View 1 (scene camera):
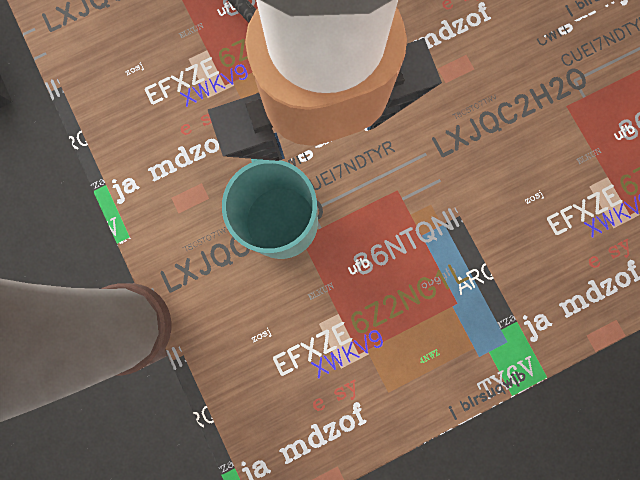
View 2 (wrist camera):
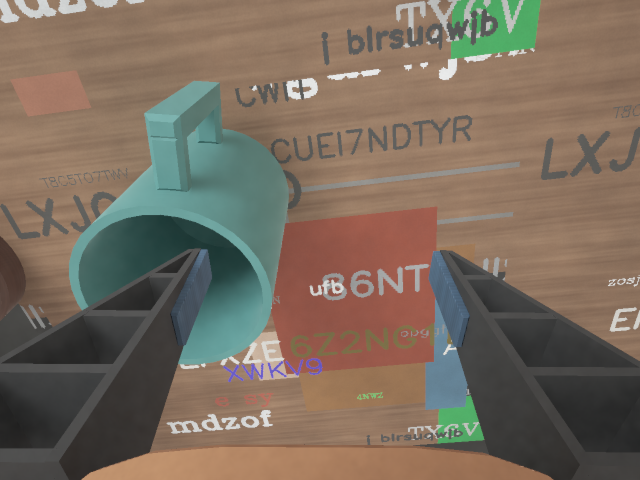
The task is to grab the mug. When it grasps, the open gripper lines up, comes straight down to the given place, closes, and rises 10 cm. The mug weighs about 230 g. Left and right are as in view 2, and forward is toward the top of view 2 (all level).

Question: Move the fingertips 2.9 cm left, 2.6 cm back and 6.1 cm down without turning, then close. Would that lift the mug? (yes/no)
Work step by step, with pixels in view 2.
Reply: Open fingertips: (187, 235) and (331, 236)
Their height above the table: 5.8 cm
Way in: clear.
The fingers overlap it by 3.8 cm from their tips.
Width at the pads: 0.5 cm
Once gripped, the pads press on it about 5° from head-on.
Weight: about 230 g
Center of mass: (205, 216), 3.6 cm horizontally from the middle of where it's gripped
The pads can hold that.
Answer: yes
